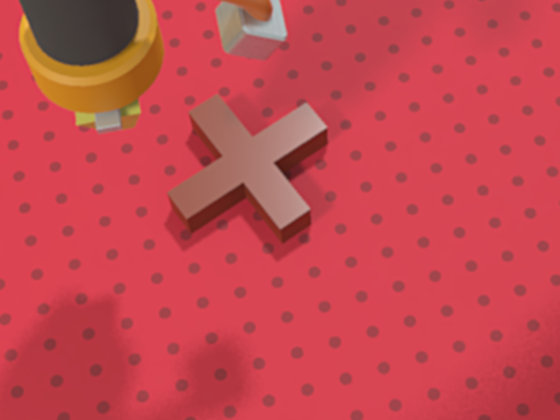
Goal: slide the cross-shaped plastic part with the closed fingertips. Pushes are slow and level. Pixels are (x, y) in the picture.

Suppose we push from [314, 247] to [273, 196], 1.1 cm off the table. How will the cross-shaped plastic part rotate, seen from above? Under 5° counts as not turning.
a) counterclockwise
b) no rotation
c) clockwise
b
